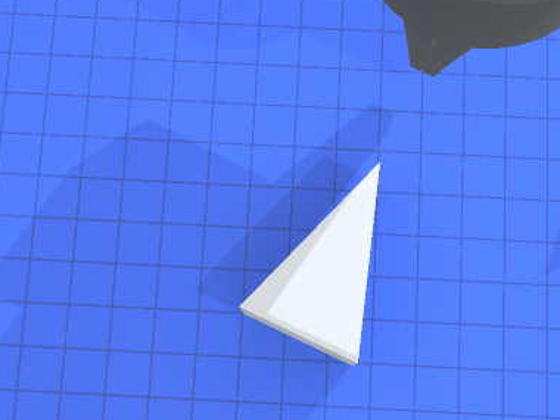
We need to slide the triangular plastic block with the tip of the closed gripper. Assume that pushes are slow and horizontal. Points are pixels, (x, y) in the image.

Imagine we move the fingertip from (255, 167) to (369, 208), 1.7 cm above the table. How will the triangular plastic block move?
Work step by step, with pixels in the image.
In the image, it goes mostly right.
The center of mass is at (324, 281).
The push's line passes above the center of mass.
Pushing right, above the center of mass, turns it clockwise.
Answer: It slides, and turns clockwise by about 25° (seen from above).
